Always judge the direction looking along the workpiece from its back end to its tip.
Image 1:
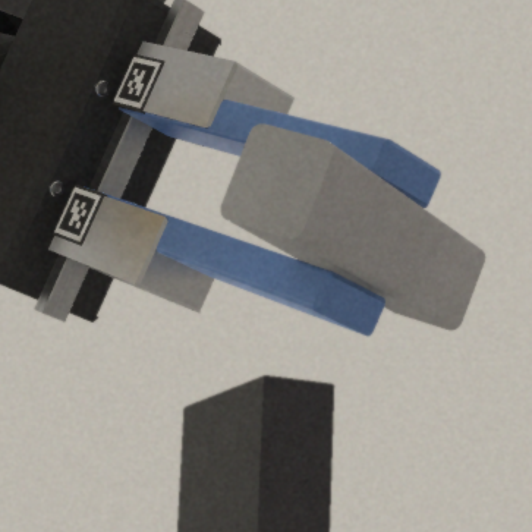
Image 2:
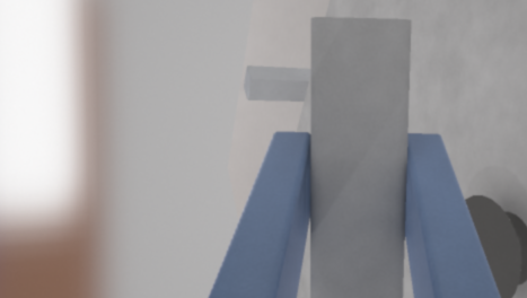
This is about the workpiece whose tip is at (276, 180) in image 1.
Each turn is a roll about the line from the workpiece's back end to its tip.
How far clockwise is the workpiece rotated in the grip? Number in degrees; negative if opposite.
3

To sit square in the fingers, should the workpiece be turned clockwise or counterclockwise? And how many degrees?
counterclockwise, 3°
